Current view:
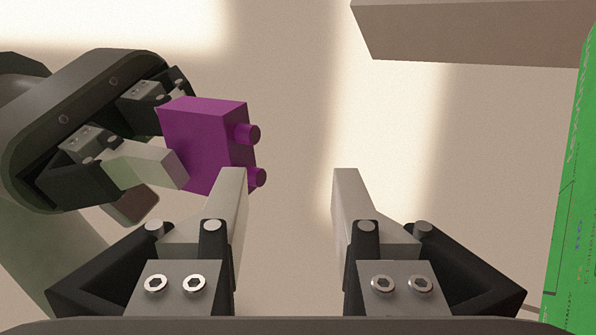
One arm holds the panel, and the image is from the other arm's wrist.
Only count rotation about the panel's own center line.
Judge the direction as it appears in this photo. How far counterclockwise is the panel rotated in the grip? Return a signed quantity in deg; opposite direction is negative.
-17.4
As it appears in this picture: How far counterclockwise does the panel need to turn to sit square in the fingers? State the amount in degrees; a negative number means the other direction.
17.4
